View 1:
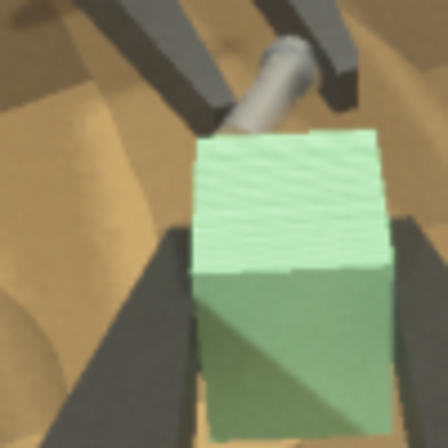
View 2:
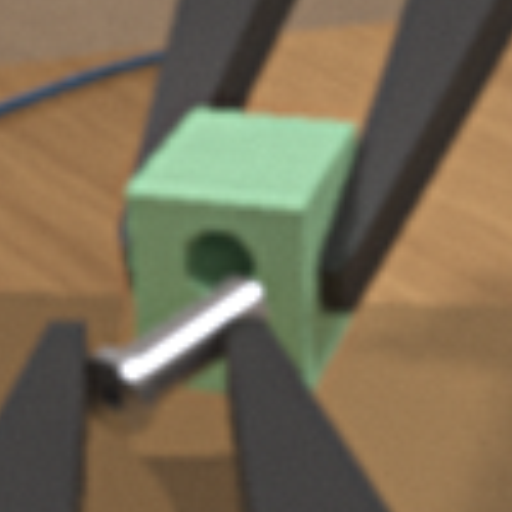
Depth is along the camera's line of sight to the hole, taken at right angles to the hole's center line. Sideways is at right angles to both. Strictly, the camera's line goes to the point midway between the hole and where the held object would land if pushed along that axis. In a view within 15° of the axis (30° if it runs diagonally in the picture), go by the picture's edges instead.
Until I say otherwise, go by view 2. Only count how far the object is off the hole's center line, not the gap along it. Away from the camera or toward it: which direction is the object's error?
Toward the camera.
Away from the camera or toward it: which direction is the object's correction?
Away from the camera.
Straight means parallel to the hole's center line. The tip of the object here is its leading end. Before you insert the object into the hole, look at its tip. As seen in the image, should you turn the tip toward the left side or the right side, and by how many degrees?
The left side, 17.1 degrees
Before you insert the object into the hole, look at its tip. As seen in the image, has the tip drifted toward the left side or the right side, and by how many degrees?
The right side, 17.1 degrees
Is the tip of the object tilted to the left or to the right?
The tip is tilted to the right.
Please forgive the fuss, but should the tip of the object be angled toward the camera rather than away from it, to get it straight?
No
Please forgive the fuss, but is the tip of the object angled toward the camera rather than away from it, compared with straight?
Yes
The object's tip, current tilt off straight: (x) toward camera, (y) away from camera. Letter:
x
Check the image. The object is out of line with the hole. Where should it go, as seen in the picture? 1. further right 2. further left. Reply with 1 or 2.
2
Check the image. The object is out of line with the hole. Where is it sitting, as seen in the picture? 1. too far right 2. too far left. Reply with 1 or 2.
1
